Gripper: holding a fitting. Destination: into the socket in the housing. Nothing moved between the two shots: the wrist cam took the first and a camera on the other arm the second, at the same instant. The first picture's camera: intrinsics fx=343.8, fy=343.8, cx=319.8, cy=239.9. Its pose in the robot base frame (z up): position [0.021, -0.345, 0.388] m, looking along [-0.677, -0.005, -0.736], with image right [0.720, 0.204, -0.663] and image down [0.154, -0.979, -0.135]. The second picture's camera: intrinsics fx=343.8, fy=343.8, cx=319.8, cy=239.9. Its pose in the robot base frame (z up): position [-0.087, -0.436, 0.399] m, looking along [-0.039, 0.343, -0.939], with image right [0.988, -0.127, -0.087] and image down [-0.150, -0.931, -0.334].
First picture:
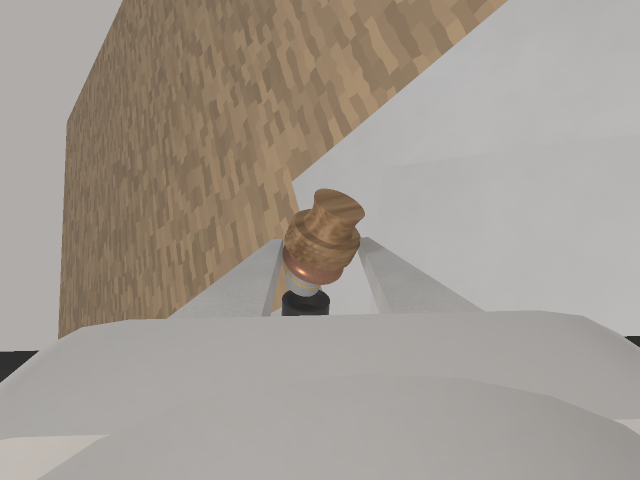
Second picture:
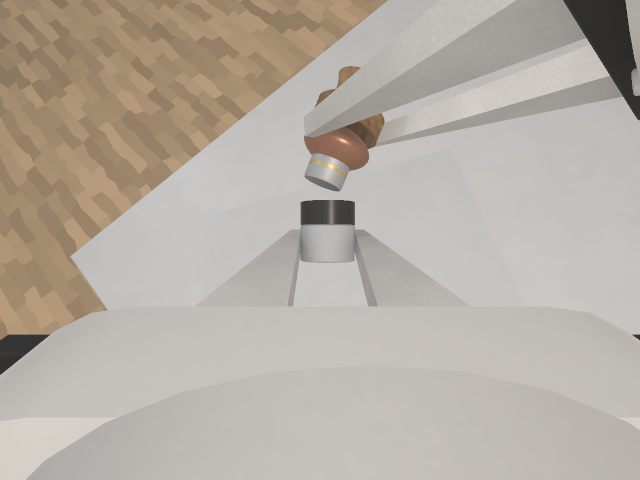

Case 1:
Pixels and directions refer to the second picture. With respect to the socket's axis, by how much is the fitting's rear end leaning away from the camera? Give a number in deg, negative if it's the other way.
3
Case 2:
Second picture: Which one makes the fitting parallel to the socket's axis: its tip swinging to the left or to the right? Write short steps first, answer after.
Tip at (322, 183)
20 mm back along its center line: (340, 138)
If it were straight, that would be at (322, 134)
The difference has a component of 18.2 px to the right
At about 2.46 px/mm, that's 18.2 / 2.46 = 7.4 mm
Its rear end leans asin(7.4 / 20) = 22° that way, so its tip points to the left
Answer: Right
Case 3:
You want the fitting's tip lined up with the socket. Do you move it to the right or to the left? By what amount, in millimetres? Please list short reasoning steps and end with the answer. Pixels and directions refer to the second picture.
Tip at (322, 183), socket at (327, 202)
Gap along the axis ≈ 7.5 mm
Pushed straight in, it lands at (322, 202)
Its miss has a component of 5.4 px to the left
Scale that way ≈ 2.44 px/mm
Offset = 5.4 / 2.44 = 2.2 mm
Answer: Right, 2.2 mm
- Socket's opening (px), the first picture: (306, 299)
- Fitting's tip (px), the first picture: (301, 283)
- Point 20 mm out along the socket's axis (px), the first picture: (308, 259)
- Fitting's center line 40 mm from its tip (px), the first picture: (335, 213)
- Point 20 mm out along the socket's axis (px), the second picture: (327, 153)
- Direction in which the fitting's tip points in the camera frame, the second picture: [-0.37, 0.93, -0.02]
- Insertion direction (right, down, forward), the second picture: [0.00, 1.00, 0.02]
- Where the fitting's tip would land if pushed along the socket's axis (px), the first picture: (300, 298)
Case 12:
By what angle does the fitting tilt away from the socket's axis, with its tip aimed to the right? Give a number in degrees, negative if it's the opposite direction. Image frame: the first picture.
-17
